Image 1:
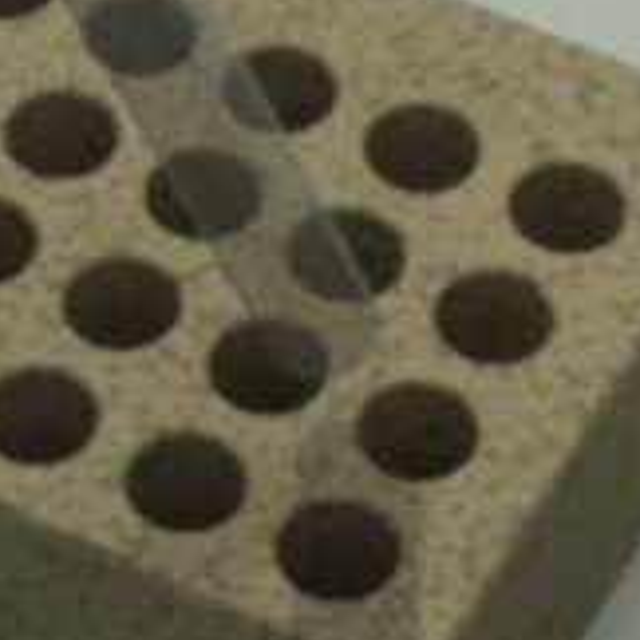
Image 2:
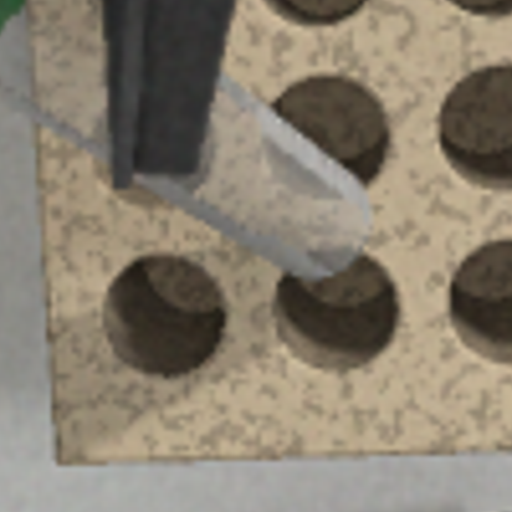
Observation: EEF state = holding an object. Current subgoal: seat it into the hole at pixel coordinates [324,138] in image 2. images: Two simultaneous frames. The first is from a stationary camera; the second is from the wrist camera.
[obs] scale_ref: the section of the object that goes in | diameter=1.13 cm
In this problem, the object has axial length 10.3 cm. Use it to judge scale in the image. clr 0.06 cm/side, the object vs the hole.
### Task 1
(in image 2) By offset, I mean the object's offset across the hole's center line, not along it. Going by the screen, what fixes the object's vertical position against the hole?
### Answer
Bring it higher
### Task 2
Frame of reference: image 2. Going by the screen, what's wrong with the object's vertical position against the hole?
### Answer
It's low
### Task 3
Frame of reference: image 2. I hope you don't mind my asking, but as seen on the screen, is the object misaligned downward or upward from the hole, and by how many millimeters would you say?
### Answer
Downward, 7.3 mm
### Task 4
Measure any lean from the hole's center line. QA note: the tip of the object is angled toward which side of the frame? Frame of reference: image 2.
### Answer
Right
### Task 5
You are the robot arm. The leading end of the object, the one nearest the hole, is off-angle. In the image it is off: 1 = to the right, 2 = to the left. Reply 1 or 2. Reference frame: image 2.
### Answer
1
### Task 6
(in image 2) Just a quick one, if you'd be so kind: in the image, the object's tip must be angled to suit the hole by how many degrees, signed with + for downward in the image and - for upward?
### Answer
-17°
